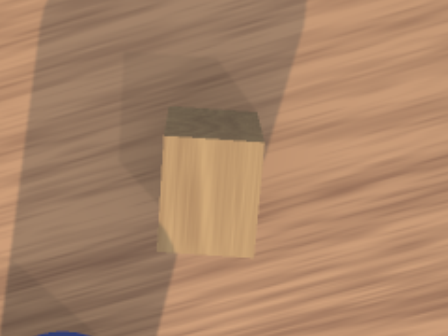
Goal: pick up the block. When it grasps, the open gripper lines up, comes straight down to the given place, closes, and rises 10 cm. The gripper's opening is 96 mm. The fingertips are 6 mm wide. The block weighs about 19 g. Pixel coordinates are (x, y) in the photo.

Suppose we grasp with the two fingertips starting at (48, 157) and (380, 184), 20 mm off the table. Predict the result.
It's held firmly, and lifts cleanly.
